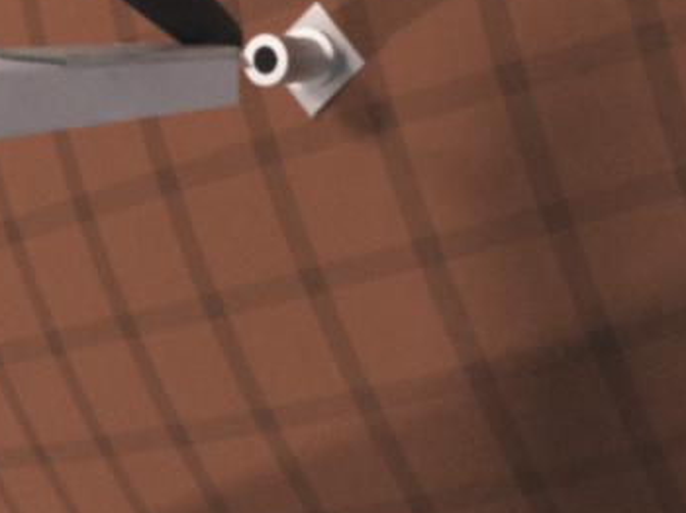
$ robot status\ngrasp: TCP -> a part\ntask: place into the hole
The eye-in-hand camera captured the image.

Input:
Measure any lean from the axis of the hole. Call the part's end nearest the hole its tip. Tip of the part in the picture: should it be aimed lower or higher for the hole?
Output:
higher
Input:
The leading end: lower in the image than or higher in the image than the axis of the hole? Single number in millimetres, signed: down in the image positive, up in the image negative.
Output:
1.3
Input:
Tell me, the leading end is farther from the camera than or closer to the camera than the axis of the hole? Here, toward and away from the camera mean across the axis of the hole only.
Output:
closer
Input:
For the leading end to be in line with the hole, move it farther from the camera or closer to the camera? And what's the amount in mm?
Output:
2.8 mm farther
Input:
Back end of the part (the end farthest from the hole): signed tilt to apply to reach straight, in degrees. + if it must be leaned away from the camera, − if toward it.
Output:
11.9°
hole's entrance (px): [265, 60]
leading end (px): [249, 67]
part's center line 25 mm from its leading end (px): [224, 45]
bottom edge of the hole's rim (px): [265, 75]
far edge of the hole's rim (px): [252, 60]
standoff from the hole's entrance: 16.2 mm
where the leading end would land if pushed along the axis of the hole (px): [276, 66]
